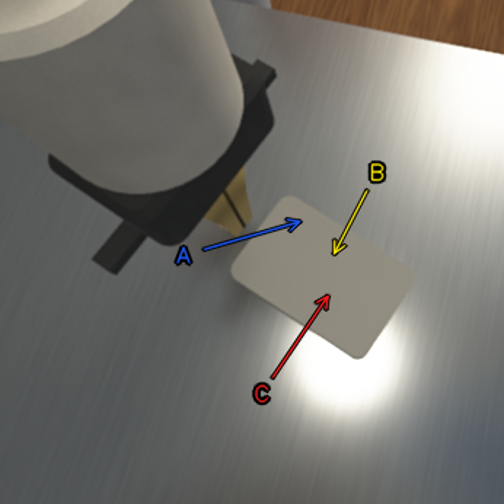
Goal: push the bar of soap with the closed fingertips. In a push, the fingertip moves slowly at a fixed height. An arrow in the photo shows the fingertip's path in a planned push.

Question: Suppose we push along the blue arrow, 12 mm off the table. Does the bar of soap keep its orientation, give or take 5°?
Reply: No.
